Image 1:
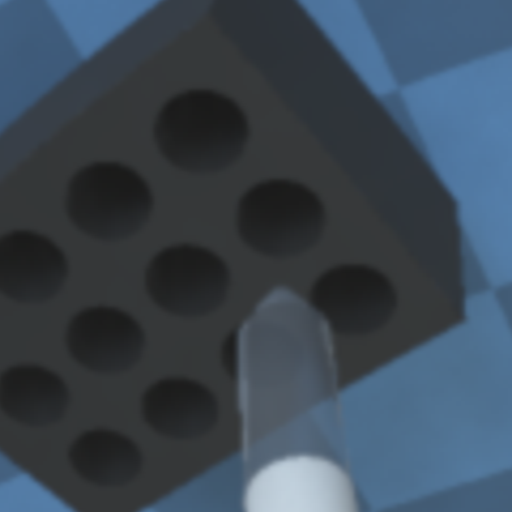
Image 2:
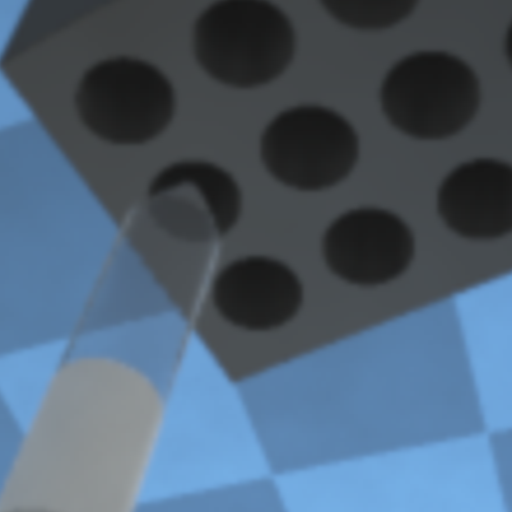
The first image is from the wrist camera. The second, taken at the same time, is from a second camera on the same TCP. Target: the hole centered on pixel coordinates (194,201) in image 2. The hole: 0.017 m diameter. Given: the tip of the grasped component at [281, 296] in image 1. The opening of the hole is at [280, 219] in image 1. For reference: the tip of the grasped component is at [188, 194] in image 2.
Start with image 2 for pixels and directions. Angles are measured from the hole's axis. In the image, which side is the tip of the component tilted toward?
Right

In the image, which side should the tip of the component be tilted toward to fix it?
Left

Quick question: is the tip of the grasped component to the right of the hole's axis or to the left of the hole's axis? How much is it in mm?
Left, 1.2 mm

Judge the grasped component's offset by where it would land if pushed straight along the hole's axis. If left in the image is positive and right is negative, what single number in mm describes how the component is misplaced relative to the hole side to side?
+1.2 mm

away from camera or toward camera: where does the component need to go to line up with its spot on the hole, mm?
away from camera, 8.9 mm

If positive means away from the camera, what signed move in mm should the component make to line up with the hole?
+8.9 mm
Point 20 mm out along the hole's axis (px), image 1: [269, 275]
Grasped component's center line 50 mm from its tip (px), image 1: [297, 476]
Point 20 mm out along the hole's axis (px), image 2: [186, 263]
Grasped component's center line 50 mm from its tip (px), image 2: [113, 382]
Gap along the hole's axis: 12.9 mm
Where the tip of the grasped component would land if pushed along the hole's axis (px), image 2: [193, 157]
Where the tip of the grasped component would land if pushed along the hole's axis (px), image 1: [287, 259]

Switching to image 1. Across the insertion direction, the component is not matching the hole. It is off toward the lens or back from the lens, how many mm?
Back from the lens, 8.6 mm.

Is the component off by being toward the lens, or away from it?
Away from the lens, 8.6 mm.
